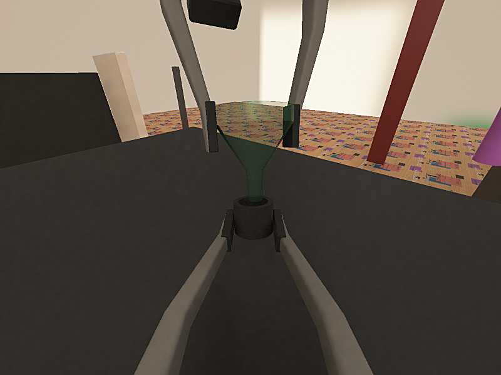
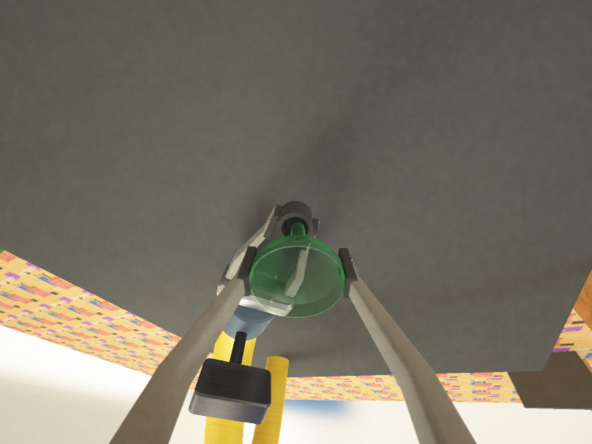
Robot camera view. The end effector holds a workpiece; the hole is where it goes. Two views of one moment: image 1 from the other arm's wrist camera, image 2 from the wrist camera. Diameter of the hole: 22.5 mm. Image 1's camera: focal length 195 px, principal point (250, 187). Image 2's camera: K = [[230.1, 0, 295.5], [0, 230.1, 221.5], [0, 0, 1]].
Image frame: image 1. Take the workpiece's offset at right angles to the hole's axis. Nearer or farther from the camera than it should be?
farther
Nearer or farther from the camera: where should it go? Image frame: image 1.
nearer
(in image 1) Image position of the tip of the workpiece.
(255, 199)
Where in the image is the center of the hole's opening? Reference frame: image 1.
(253, 201)
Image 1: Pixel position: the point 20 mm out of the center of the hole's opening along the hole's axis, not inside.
(252, 175)
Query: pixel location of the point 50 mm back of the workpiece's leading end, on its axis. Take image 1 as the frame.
(253, 131)
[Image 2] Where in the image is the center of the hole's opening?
(295, 229)
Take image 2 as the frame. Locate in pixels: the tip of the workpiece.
(297, 227)
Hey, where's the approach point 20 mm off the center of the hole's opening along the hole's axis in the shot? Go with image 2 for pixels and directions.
(294, 242)
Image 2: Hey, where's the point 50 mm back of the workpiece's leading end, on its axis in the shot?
(297, 267)
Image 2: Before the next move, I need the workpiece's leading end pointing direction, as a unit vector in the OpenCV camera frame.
[0.02, -0.48, 0.88]
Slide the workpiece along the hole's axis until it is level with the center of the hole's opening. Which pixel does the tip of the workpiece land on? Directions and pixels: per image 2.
(297, 227)
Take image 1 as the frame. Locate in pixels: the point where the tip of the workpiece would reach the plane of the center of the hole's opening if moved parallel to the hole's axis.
(255, 200)
